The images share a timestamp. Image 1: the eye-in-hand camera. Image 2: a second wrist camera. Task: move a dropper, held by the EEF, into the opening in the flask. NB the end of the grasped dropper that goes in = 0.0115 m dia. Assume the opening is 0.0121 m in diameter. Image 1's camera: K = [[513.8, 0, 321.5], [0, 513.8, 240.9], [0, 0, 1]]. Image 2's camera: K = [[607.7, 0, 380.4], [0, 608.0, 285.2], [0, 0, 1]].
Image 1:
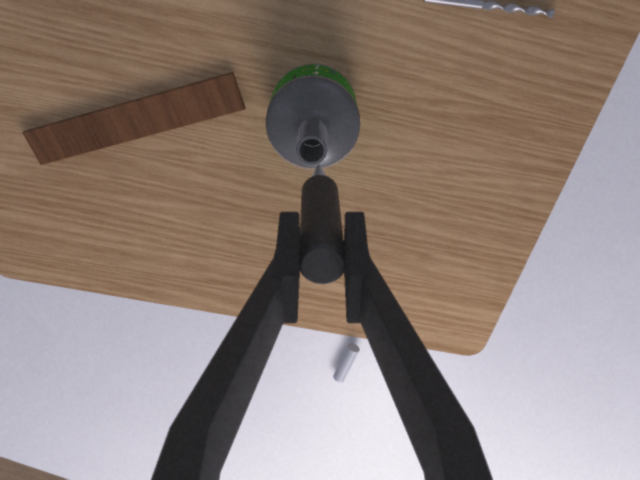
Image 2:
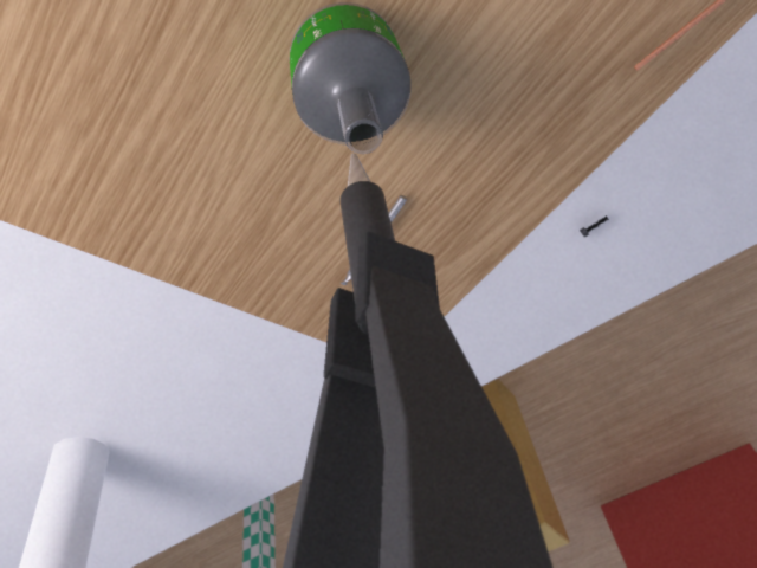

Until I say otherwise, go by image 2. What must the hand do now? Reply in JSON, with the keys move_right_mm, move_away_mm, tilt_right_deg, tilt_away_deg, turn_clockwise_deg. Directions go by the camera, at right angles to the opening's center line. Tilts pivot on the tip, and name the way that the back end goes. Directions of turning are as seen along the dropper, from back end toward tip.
{"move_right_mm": 5.5, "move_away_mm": -0.6, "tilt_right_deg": 1, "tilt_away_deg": -1, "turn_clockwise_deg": 0}

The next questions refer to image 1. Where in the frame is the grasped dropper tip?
(318,166)

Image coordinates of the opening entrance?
(311,150)

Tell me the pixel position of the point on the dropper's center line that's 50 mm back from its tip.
(320,213)

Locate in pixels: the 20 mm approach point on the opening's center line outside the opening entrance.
(310,165)

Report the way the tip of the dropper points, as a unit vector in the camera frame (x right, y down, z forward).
[-0.02, -0.50, 0.87]

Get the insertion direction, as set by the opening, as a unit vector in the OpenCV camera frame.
[0.00, -0.50, 0.87]

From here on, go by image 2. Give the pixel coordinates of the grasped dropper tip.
(353,155)

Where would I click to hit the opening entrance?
(364,137)

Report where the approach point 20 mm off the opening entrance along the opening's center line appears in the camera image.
(370,163)

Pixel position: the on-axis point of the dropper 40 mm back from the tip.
(366,218)

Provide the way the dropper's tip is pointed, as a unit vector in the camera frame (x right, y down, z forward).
[-0.14, -0.68, 0.72]

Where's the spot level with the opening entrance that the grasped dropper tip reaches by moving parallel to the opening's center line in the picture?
(350,142)

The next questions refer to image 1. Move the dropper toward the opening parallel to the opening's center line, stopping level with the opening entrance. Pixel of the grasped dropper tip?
(318,158)
